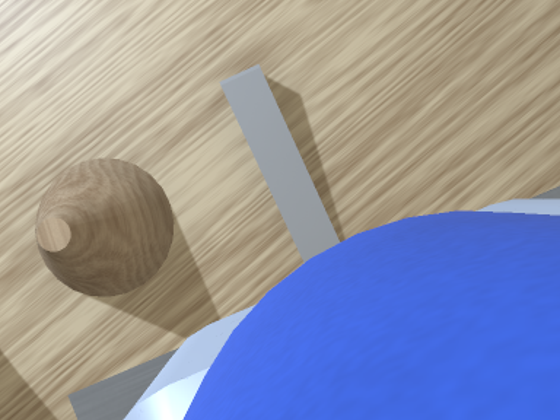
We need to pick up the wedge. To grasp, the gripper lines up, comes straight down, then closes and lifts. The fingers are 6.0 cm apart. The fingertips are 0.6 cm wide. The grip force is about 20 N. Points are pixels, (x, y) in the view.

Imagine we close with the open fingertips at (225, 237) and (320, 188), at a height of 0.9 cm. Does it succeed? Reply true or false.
false
